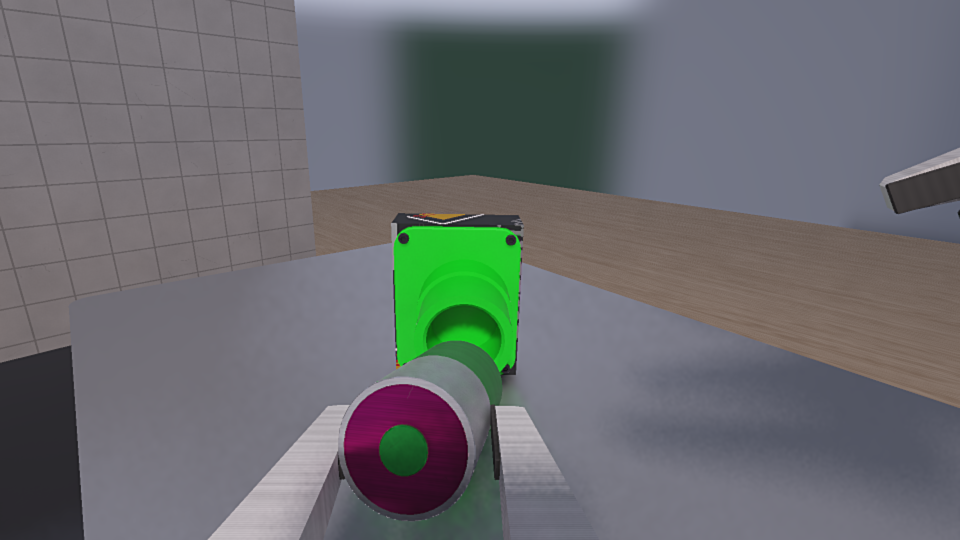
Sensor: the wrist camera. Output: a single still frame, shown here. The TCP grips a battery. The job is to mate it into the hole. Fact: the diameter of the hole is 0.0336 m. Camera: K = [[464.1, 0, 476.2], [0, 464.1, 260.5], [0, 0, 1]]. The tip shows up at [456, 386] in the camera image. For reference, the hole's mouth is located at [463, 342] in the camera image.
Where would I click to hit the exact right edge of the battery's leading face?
[502, 389]

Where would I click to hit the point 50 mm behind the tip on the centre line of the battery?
[417, 433]

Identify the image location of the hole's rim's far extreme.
[462, 375]

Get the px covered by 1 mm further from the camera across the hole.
2.0

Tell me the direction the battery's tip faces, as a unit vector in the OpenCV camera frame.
[0.15, 0.03, 0.99]

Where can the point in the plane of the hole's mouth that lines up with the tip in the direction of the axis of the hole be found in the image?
[458, 337]

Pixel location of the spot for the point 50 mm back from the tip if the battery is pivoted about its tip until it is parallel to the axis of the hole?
[452, 494]

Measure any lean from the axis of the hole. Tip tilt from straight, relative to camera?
19° away from the camera.

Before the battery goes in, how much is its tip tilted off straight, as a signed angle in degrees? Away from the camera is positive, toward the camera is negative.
+19°

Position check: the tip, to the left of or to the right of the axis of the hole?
Left

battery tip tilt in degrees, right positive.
11

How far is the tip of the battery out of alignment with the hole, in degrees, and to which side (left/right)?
11 degrees, right

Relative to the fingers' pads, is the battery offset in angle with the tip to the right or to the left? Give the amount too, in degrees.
Right, 10°

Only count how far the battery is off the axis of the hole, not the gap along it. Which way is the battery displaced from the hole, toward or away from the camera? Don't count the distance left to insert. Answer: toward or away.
toward

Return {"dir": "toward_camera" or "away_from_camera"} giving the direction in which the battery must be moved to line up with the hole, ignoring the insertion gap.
{"dir": "away_from_camera"}
